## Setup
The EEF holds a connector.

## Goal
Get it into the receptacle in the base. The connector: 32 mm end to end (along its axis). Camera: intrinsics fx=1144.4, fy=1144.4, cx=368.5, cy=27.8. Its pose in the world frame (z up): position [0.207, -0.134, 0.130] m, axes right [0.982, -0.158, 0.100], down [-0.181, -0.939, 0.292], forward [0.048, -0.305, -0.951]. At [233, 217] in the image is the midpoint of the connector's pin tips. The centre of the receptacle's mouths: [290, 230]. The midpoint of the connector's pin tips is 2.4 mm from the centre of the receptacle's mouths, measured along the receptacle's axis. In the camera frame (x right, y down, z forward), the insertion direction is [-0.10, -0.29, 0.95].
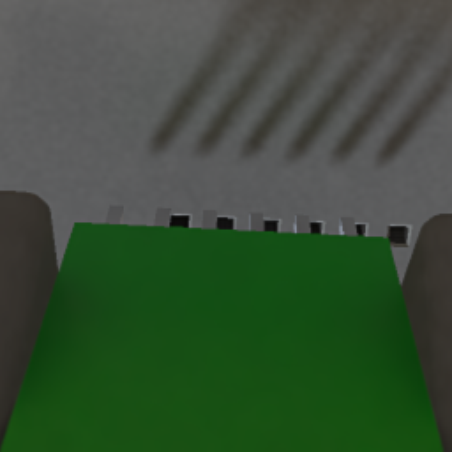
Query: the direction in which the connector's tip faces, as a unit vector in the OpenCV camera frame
[-0.10, -0.28, 0.95]
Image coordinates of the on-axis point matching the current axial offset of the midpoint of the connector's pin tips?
[291, 244]
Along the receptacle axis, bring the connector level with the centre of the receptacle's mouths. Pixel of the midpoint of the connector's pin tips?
[233, 204]
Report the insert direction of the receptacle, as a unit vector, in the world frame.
[0.00, 0.00, -1.00]
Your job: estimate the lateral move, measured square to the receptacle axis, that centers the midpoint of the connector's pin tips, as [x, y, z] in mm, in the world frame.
[4.0, -3.2, 0.0]
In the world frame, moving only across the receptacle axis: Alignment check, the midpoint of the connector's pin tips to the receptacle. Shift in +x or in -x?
+x
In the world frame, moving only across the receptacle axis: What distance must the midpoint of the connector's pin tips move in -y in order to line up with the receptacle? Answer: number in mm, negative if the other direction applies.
+3.2
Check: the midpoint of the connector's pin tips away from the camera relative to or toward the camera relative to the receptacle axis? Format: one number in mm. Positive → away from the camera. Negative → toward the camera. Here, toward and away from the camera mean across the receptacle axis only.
-2.5
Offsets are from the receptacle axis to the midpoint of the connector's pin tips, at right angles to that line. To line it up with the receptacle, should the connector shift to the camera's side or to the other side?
the other side
